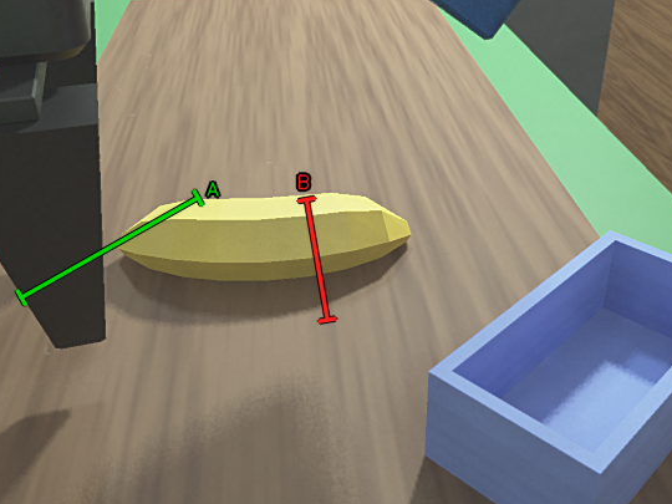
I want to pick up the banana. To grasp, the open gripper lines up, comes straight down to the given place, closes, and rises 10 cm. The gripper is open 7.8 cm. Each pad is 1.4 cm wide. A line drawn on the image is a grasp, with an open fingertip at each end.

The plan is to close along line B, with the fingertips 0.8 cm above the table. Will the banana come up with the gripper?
Yes
